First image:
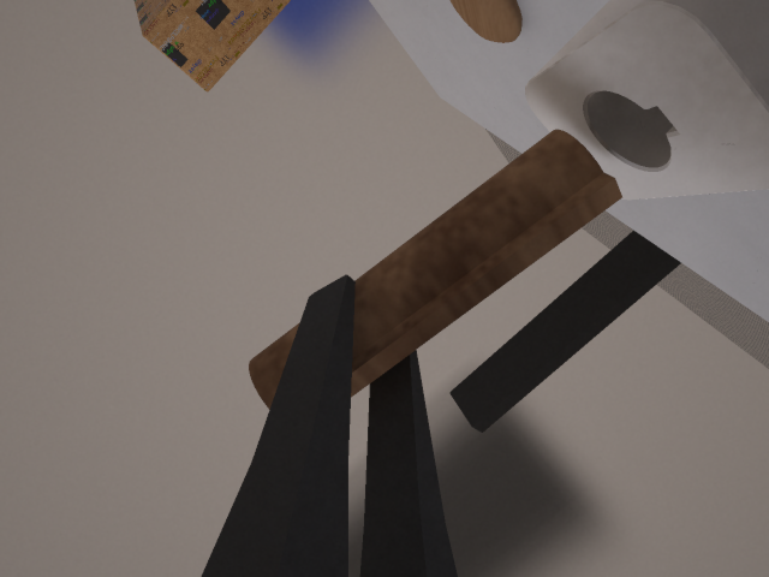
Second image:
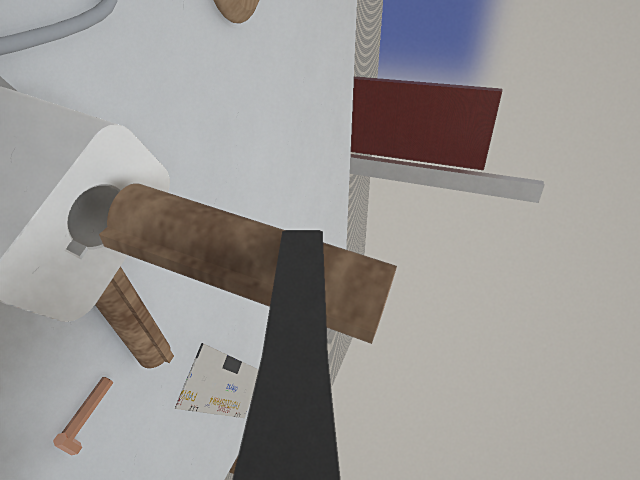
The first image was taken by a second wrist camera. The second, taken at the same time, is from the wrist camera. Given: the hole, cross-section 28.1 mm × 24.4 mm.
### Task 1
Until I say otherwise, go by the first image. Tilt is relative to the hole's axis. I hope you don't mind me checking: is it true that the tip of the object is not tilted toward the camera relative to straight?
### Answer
No
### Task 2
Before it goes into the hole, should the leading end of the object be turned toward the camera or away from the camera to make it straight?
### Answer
away
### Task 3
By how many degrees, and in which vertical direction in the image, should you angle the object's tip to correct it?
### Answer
8° up
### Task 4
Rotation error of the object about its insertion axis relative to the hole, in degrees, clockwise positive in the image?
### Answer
+24
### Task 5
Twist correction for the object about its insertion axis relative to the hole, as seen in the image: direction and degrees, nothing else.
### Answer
counterclockwise 24°
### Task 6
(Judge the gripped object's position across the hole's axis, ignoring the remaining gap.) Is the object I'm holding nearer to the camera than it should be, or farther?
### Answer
It's farther than it should be.
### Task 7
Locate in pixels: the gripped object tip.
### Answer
[579, 167]
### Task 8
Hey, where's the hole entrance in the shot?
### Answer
[625, 132]
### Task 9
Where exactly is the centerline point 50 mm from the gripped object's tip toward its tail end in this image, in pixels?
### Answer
[422, 285]
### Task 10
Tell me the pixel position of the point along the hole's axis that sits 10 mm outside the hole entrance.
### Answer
[595, 161]
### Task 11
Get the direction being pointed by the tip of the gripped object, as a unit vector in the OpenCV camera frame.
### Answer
[0.80, -0.60, -0.08]
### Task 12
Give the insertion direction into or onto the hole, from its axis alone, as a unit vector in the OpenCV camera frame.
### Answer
[0.71, -0.71, -0.01]
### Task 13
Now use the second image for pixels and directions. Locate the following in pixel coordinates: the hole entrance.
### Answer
[99, 217]
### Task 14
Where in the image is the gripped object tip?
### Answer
[130, 213]
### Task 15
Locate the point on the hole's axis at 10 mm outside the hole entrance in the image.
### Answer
[118, 225]
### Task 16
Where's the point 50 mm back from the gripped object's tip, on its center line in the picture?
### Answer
[251, 254]
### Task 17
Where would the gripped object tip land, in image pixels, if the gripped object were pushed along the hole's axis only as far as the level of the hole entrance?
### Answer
[109, 204]
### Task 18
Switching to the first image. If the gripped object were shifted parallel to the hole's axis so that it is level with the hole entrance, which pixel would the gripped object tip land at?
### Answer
[611, 136]
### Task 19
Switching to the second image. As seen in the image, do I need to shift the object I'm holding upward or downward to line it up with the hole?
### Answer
downward
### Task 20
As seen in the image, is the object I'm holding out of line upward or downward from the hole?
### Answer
upward
